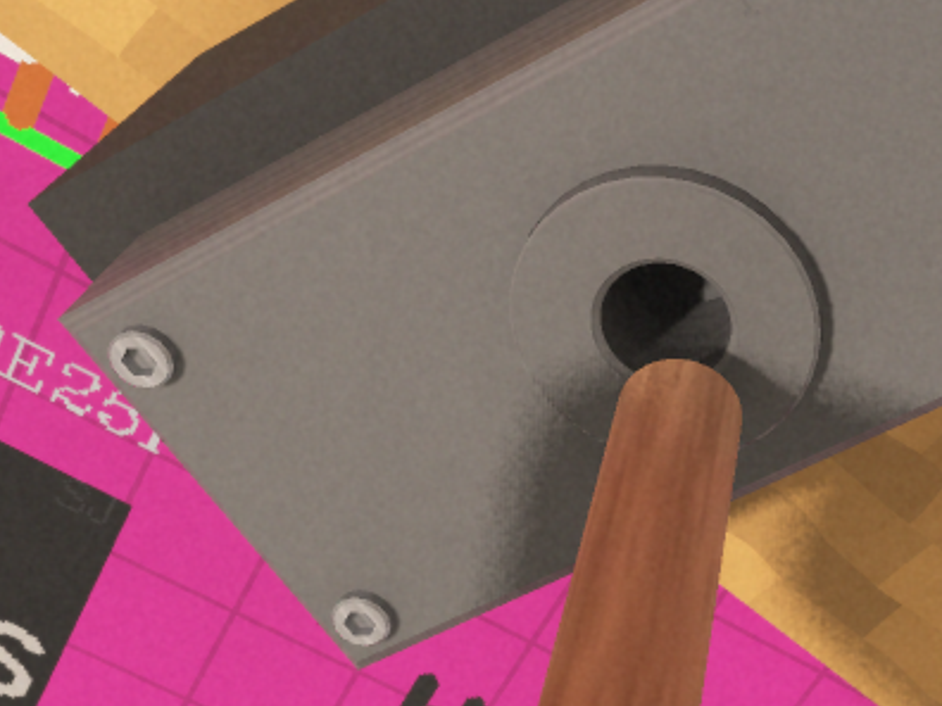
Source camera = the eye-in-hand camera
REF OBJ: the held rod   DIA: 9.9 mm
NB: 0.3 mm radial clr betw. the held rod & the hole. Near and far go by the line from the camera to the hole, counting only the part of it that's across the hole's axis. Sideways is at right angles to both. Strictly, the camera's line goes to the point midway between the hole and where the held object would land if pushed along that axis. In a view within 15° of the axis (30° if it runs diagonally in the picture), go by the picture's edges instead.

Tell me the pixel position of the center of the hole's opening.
[664, 327]
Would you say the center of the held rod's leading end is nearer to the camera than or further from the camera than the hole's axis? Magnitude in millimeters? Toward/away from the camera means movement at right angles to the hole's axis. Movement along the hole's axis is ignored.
further, 4.3 mm
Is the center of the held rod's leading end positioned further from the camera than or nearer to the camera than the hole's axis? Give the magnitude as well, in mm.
further, 4.3 mm
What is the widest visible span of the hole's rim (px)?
134 px
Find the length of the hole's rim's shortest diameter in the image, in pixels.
116 px
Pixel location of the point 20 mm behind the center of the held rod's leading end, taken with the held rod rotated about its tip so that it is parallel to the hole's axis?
[642, 537]
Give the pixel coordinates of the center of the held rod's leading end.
[681, 406]
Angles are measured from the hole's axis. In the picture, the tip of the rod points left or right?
left
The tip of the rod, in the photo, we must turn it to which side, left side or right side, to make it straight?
right
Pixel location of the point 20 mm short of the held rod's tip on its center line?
[654, 540]
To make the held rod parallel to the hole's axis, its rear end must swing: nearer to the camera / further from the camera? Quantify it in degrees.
nearer, 0.1°
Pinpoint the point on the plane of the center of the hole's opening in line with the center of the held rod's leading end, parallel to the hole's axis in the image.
[688, 384]
